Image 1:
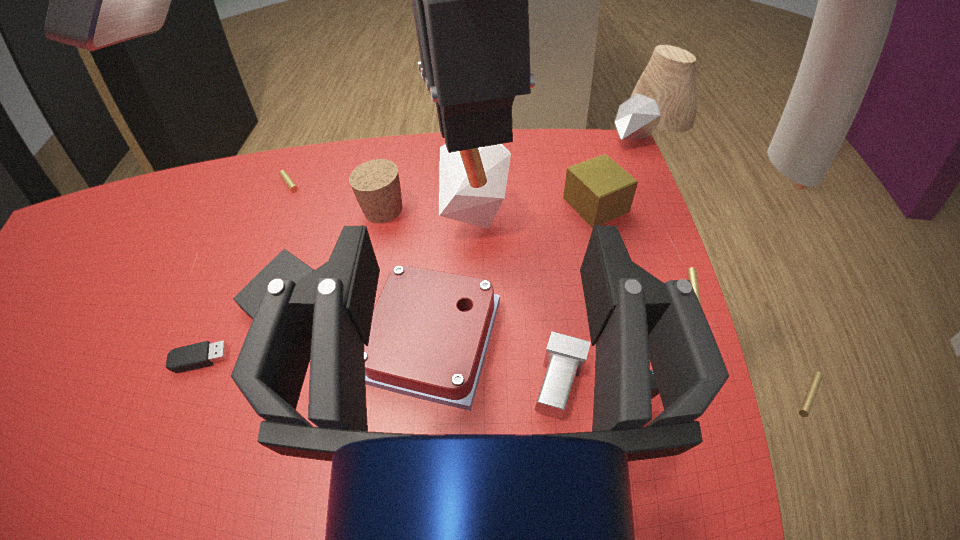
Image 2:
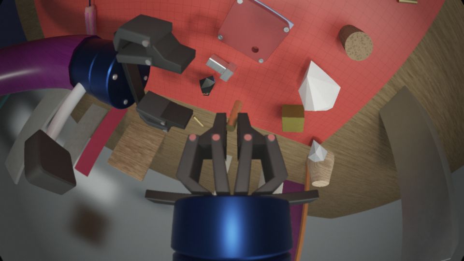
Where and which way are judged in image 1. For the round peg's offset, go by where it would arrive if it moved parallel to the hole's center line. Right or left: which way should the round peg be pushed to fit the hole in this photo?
It should be pushed to the left.
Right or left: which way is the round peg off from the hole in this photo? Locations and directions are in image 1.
It's off to the right.
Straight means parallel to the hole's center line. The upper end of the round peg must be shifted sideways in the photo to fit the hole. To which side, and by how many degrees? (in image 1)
Right, 9.8°
